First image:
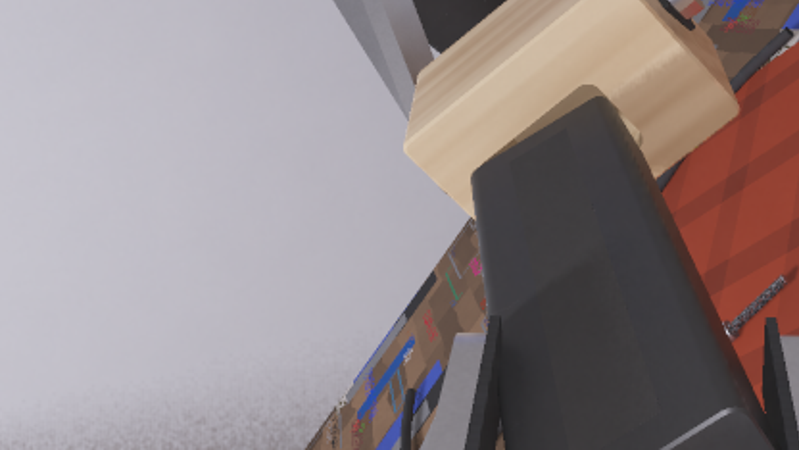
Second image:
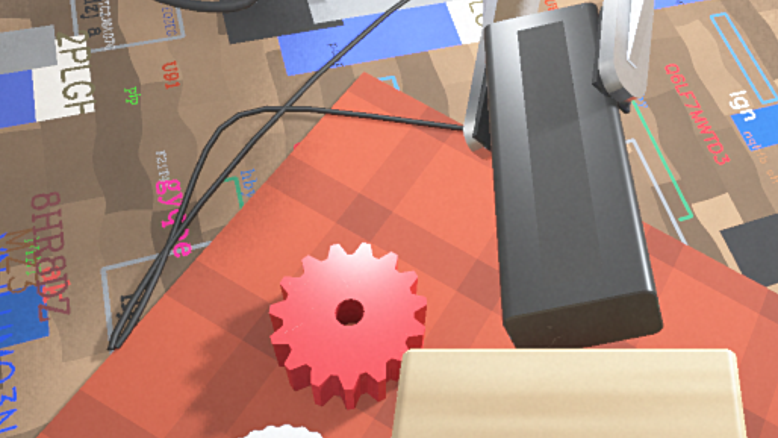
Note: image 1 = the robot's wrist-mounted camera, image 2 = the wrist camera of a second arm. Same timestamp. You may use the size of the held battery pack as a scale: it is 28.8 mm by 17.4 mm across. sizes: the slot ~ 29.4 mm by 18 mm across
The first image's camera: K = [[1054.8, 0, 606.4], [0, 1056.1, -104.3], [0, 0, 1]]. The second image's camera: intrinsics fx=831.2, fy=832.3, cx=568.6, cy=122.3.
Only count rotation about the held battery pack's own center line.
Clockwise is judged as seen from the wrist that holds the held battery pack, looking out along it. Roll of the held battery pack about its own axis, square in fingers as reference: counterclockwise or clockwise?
Counterclockwise
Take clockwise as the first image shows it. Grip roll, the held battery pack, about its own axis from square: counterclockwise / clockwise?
Counterclockwise
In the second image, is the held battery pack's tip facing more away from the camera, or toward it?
Toward
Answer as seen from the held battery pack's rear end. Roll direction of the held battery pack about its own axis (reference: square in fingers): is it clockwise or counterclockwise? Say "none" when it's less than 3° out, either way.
Counterclockwise
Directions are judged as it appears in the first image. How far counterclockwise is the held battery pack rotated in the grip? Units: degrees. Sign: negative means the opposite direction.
29
